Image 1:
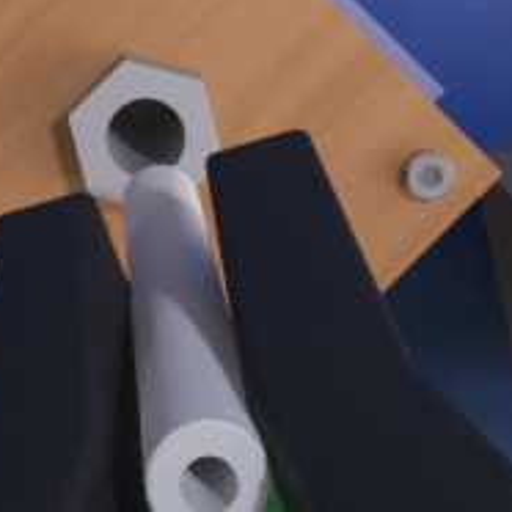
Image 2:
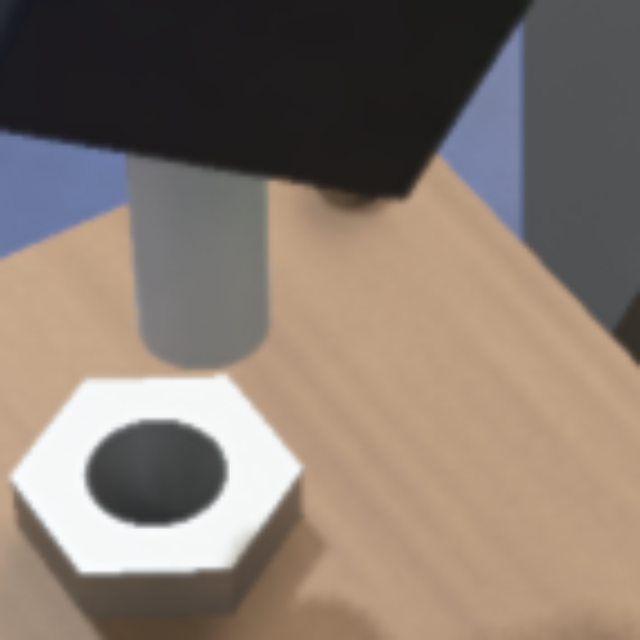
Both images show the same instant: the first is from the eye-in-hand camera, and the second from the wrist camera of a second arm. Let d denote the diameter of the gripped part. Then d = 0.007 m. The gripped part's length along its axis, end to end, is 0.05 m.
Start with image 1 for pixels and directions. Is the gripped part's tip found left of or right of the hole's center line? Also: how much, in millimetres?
Right, 0.3 mm
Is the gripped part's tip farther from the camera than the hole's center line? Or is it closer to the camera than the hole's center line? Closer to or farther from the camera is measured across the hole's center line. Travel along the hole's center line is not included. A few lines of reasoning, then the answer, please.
Image 1: tip at (160, 203), hole at (146, 138)
Image 2: tip at (203, 321), hole at (156, 472)
Let g be the gap along the axis, d the offset away from image 1's camera, and s the offset to the right in image 1
s ≈ 0.3 mm
In image 1 it looks 5.9 mm out along the axis: 0.26 g + 0.97 d = 5.9
In image 2 it looks 7.6 mm out along the axis: 0.66 g - 0.1 d + 0.74 s = 7.6
Solving: g = 11.6 mm, d = 3.0 mm
Final answer: Farther
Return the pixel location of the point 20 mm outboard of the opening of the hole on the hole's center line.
(156, 199)
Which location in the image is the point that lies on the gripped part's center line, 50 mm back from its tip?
(208, 483)
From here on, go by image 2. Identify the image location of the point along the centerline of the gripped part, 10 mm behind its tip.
(197, 179)
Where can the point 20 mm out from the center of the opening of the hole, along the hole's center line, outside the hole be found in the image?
(138, 206)
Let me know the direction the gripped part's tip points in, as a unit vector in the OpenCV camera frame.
[0.05, 0.64, 0.76]
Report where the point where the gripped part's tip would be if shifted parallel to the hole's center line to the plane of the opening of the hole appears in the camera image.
(210, 470)
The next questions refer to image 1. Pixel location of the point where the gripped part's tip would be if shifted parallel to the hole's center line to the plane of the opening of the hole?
(153, 167)
